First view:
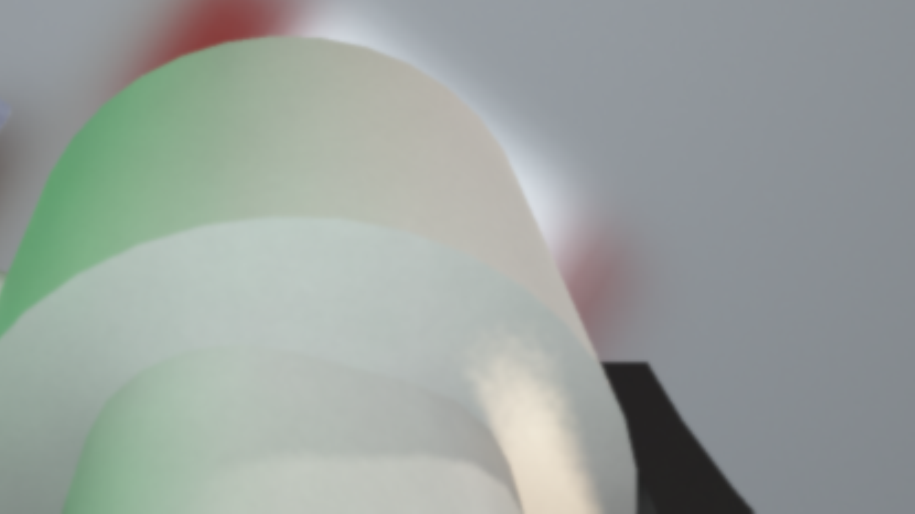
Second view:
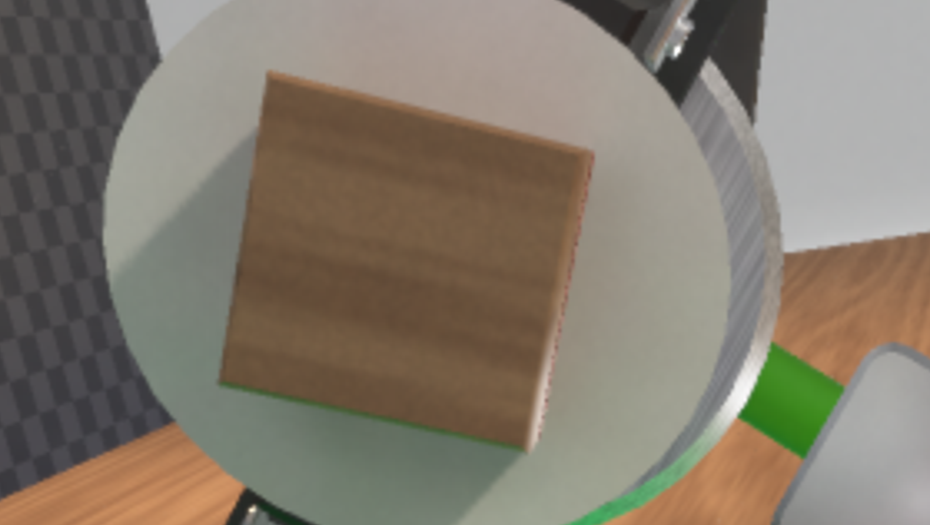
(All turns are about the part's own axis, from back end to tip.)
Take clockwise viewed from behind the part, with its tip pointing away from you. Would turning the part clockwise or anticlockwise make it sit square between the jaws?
Anticlockwise
